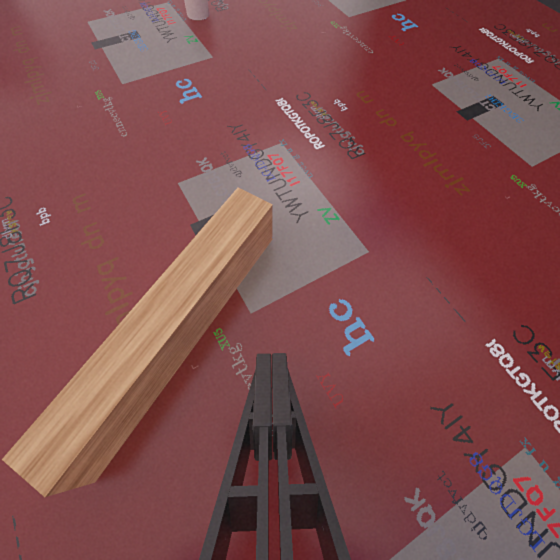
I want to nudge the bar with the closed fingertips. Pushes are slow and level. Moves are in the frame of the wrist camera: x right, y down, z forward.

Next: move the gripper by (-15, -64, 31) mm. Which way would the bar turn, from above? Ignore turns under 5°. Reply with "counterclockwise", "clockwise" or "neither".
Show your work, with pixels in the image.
The push goes from (271, 369) to (244, 225).
In the image, it goes mostly up.
The center of mass is at (173, 319).
The push's line passes right of the center of mass.
Pushing up, right of the center of mass, turns it counterclockwise.
Answer: counterclockwise

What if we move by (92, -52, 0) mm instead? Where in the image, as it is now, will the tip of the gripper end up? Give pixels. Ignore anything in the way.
(494, 243)
